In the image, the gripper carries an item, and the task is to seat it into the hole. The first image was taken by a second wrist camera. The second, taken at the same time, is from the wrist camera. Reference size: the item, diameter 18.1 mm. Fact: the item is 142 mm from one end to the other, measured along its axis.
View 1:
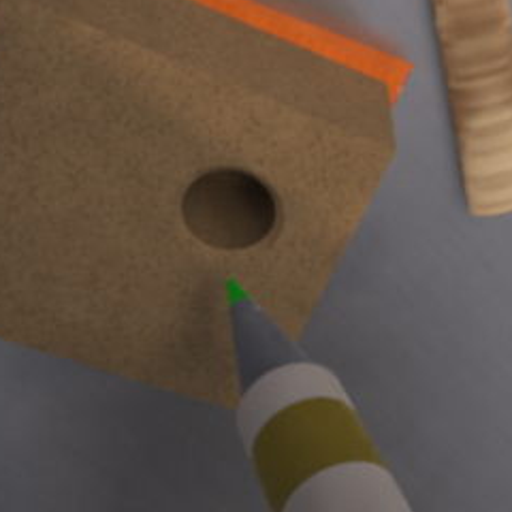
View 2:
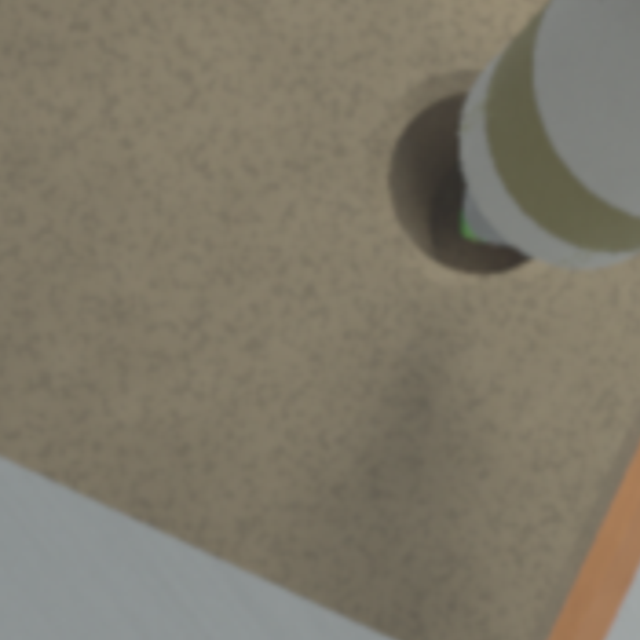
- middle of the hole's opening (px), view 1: [227, 215]
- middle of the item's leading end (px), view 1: [230, 282]
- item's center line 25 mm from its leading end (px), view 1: [264, 353]
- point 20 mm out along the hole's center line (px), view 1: [218, 268]
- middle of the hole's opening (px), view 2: [477, 180]
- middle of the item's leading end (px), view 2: [471, 228]
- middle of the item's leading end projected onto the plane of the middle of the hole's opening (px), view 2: [488, 249]
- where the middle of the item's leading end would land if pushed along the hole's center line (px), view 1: [236, 244]
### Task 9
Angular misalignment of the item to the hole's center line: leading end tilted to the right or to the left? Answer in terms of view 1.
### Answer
left
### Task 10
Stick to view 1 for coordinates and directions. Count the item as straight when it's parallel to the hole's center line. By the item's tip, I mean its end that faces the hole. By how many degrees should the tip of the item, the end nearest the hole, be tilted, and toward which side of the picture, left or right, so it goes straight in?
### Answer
17.8° to the right
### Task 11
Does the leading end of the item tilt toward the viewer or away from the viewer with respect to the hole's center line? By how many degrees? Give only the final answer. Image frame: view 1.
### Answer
4.8 deg away
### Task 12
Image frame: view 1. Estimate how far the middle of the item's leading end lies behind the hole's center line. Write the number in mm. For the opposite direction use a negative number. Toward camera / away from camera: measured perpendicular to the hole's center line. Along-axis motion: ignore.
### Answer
6.6
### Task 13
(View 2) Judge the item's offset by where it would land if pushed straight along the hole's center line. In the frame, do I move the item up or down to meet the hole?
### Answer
up
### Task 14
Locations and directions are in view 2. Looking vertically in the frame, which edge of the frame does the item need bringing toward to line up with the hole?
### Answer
The top edge
